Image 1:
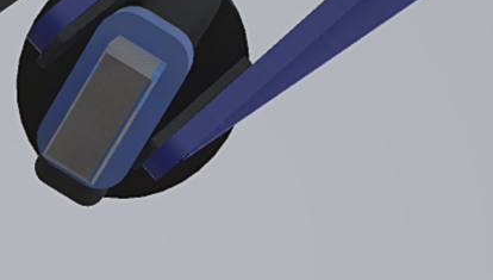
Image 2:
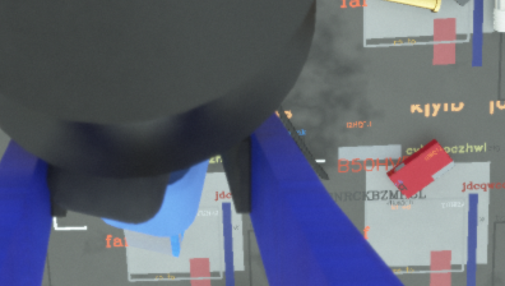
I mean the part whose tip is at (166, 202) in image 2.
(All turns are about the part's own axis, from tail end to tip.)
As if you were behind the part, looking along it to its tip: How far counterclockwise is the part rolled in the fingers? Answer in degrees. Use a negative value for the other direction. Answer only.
-16
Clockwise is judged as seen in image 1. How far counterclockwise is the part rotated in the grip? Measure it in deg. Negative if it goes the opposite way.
+16
